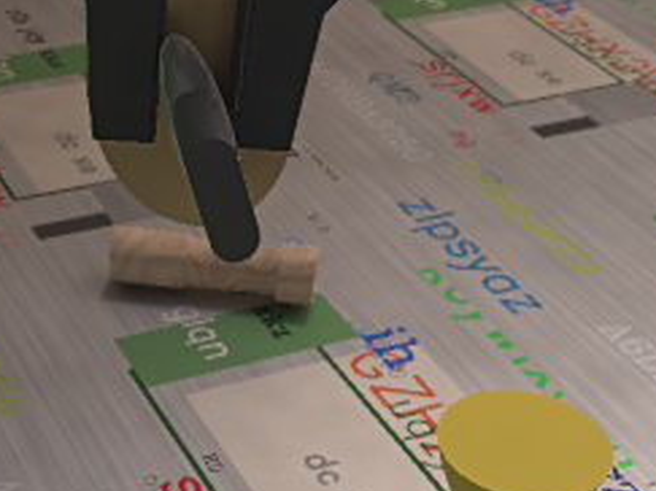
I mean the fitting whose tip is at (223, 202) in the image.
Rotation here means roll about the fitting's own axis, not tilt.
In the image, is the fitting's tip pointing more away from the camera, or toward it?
toward
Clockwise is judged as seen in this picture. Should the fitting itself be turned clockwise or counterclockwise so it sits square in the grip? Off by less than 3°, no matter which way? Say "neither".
clockwise
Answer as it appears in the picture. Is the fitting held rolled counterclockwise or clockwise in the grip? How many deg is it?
24° counterclockwise
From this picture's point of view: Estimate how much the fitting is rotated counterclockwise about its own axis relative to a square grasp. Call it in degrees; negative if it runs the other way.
24
